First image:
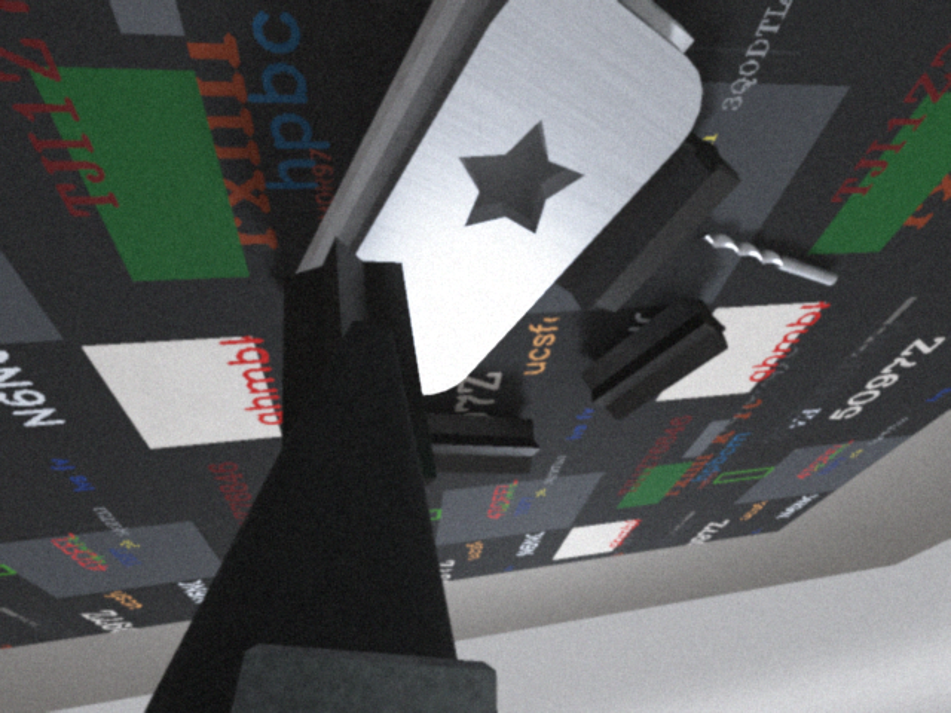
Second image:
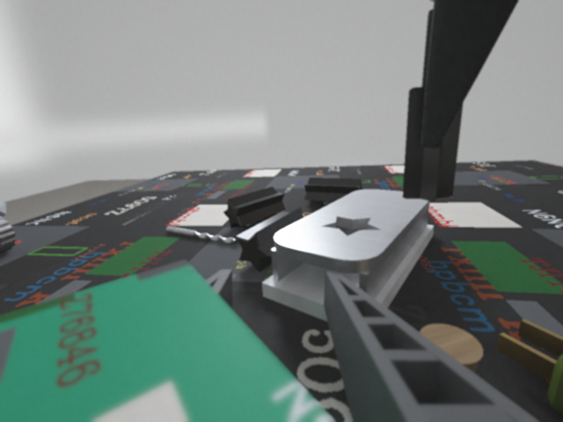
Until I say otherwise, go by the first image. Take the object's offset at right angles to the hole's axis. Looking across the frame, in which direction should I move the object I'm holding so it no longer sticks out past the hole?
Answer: To the right.
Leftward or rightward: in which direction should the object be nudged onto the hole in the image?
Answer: Rightward
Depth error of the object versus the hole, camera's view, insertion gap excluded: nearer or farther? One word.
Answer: farther
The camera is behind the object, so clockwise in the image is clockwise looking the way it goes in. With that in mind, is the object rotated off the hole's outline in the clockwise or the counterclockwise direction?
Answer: It's rotated off in the counterclockwise direction.
